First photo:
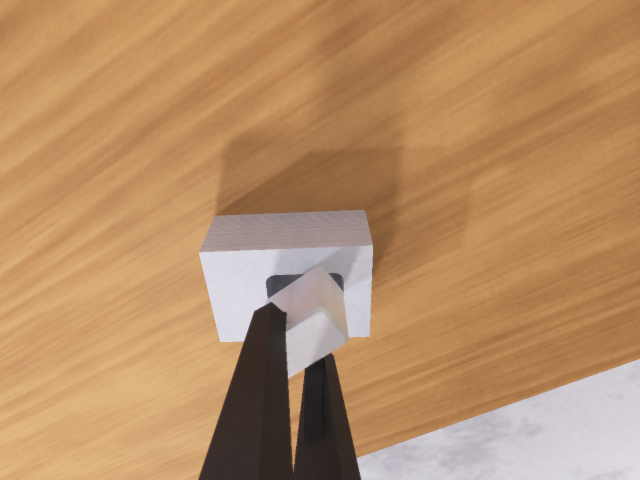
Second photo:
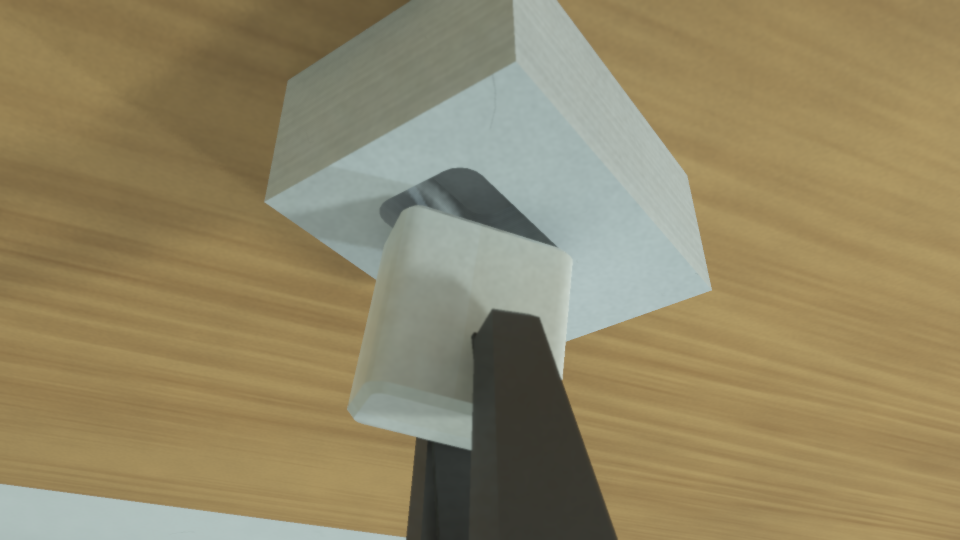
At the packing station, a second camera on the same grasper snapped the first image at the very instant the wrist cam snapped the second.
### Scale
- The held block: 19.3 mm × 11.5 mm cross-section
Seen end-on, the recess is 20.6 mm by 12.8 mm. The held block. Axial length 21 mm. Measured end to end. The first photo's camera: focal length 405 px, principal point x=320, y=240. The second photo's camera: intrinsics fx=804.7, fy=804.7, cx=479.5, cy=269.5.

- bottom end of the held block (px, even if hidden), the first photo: x=304, y=297
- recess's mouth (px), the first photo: x=305, y=293
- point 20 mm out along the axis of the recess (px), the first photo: x=304, y=350
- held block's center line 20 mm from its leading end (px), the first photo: x=301, y=344
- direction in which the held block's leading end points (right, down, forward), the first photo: [-0.01, -0.38, 0.92]
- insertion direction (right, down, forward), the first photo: [-0.01, -0.53, 0.85]
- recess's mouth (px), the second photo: x=474, y=235
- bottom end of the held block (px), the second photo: x=477, y=248
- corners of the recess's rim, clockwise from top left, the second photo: x=368, y=209, x=465, y=159, x=571, y=260, x=481, y=296
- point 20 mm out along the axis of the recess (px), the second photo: x=475, y=399
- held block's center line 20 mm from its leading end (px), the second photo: x=450, y=421
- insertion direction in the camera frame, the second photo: [-0.01, -0.81, 0.58]
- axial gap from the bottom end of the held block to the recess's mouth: 1.6 mm
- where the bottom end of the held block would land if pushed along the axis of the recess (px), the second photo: x=477, y=237
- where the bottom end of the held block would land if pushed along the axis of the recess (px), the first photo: x=304, y=293
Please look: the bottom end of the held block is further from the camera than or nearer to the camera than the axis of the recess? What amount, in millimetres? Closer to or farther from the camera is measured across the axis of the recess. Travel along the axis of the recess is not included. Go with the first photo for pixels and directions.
further, 0.2 mm
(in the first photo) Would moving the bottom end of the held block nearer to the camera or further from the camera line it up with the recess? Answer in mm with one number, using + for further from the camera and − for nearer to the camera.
-0.2
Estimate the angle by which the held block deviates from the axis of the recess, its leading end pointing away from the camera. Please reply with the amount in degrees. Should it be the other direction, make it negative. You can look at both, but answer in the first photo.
9.9
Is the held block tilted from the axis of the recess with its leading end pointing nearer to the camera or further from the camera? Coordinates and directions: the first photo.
further
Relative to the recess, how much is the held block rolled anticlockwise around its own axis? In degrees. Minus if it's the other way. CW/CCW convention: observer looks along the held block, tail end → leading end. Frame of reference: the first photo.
34.2
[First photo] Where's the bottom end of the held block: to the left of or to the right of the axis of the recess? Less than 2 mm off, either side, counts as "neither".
neither
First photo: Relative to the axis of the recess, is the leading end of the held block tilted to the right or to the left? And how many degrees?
right, 0.7°
